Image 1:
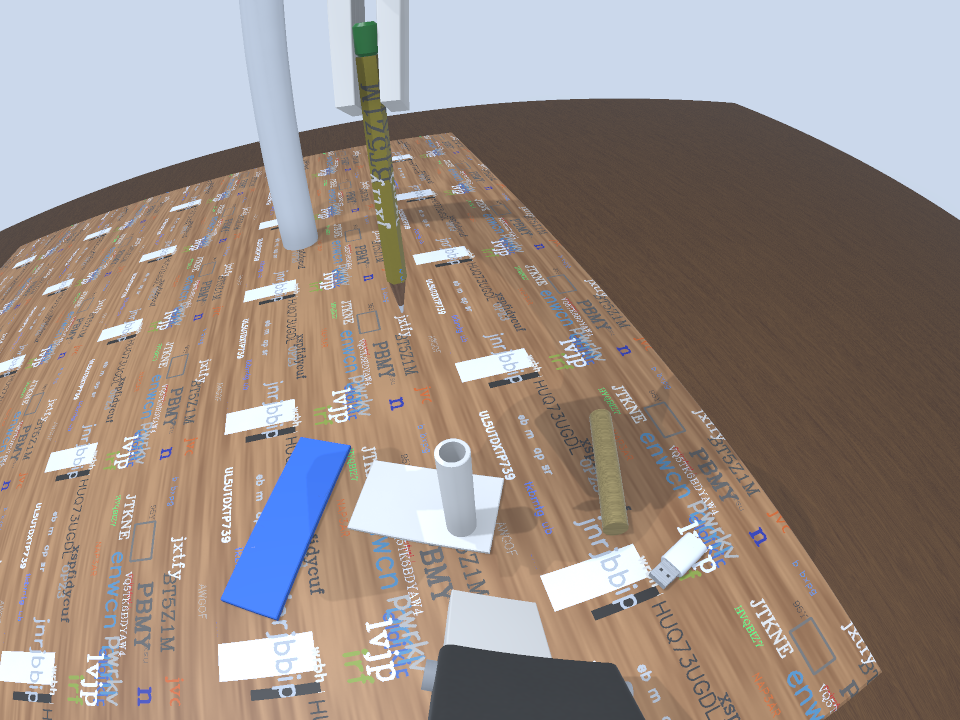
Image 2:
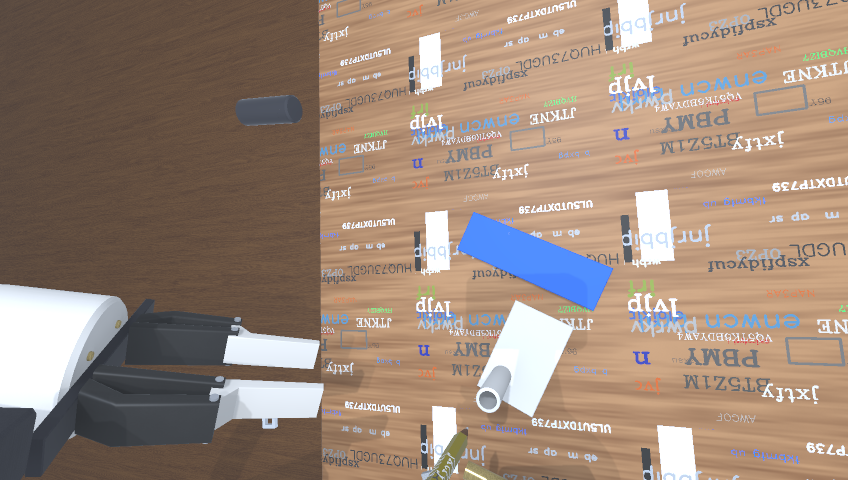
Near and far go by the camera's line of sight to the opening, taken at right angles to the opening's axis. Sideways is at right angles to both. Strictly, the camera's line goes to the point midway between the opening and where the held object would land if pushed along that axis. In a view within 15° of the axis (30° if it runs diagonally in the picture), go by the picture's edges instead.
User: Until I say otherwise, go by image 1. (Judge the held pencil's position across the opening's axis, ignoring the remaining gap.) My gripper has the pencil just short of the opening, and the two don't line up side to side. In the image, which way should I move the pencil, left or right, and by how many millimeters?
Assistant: Right, 12.0 mm

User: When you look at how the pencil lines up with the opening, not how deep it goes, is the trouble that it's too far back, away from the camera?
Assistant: Yes

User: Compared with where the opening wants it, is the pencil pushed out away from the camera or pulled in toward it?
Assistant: Pushed out
